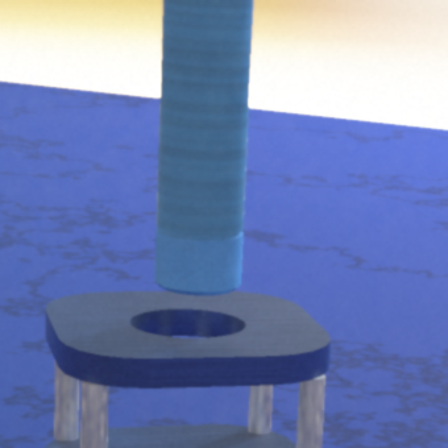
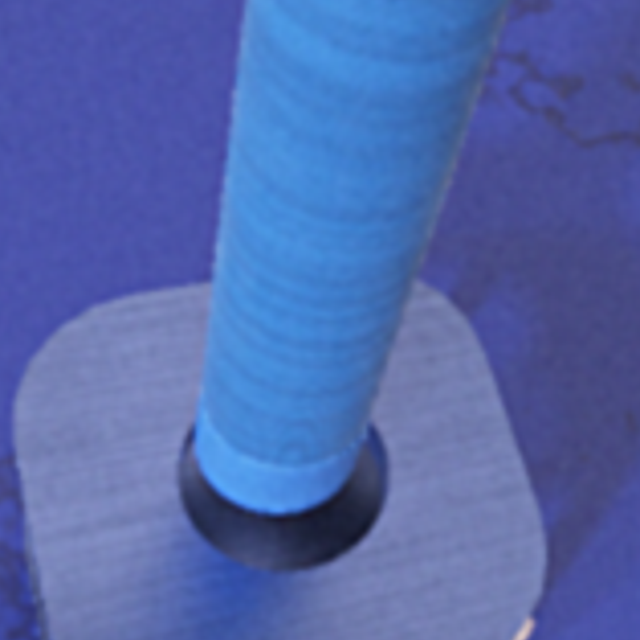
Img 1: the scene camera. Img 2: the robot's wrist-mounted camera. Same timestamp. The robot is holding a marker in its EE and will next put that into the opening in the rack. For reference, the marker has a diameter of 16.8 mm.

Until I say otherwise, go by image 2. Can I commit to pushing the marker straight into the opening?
Yes. It's lined up and straight, so guide it straight in.
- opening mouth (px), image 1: (188, 323)
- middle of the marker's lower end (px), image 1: (197, 286)
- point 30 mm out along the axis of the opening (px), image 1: (192, 172)
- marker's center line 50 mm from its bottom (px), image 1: (207, 27)
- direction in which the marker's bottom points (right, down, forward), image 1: [-0.07, 0.95, 0.29]
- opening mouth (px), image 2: (286, 471)
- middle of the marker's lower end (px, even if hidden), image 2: (277, 440)
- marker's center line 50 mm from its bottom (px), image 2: (340, 164)
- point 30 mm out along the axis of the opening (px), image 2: (321, 342)
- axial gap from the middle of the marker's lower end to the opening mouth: 7.6 mm
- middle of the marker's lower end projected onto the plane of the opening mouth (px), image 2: (270, 469)
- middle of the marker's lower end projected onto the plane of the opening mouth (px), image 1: (196, 323)
